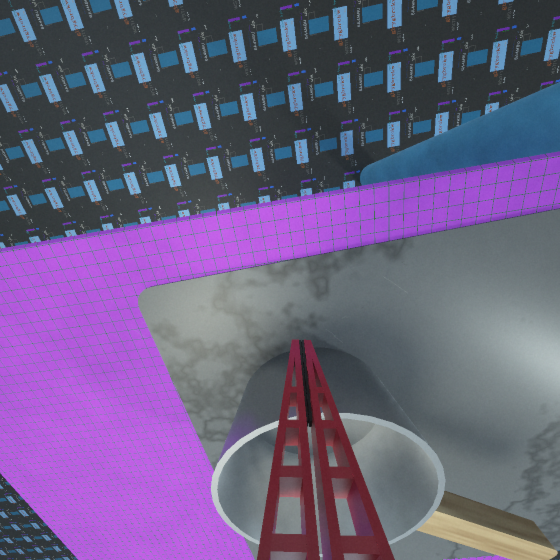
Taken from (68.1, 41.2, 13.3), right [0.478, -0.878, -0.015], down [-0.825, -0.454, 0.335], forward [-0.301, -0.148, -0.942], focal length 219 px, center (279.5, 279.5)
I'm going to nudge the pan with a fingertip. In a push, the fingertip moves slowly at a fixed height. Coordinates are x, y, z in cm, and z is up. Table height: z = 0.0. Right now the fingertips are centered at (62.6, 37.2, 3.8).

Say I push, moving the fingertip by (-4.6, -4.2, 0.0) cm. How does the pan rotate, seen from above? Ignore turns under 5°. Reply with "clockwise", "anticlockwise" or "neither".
neither

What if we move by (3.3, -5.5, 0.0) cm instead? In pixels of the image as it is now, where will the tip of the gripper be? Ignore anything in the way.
(428, 338)

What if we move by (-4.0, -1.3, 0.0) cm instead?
(285, 403)
